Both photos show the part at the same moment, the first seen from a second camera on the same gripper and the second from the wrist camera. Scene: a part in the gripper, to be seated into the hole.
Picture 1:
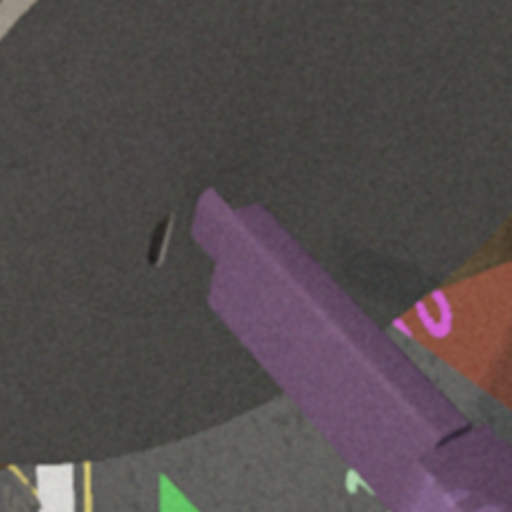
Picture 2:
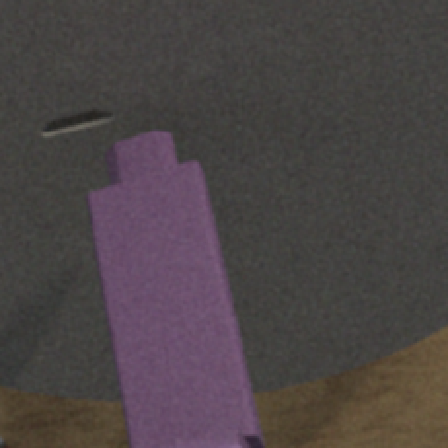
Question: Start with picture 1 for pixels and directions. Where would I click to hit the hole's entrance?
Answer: x=159, y=241
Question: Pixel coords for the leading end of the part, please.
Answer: x=199, y=215
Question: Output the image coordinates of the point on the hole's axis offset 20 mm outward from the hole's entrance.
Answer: x=284, y=414
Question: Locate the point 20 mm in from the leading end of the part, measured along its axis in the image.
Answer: x=341, y=371
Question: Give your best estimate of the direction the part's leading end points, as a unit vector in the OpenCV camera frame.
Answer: [-0.65, -0.55, 0.52]
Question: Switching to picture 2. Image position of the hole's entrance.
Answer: x=76, y=121
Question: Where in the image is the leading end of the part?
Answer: x=136, y=140
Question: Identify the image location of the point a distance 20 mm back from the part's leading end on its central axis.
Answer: x=174, y=332
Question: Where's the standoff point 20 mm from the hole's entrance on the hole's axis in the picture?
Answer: x=84, y=315
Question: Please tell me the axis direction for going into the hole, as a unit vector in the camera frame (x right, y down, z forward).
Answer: [-0.07, -0.92, 0.39]
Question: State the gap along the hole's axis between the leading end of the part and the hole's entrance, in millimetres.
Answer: 2
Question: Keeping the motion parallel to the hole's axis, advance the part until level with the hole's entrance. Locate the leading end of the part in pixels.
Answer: x=135, y=119
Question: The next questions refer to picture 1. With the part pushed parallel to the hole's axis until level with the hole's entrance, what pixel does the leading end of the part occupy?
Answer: x=185, y=197
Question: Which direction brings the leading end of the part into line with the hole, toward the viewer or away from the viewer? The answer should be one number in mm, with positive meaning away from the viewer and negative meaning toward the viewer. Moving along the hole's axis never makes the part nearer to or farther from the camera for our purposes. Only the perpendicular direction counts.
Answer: 3
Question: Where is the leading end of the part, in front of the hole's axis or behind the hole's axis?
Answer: in front
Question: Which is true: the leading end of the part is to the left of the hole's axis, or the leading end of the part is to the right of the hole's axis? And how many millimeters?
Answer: 4 mm right
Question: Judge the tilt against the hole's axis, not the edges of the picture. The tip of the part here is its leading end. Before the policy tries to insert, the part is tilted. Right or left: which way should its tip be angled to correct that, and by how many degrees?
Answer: Right, 4 degrees
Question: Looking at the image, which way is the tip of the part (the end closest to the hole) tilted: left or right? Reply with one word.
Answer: left
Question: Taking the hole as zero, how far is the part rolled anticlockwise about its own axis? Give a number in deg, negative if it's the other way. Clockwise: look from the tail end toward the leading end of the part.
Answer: -1
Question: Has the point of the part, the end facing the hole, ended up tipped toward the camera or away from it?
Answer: Away from it
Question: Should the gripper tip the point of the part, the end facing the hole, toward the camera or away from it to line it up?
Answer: Toward the camera
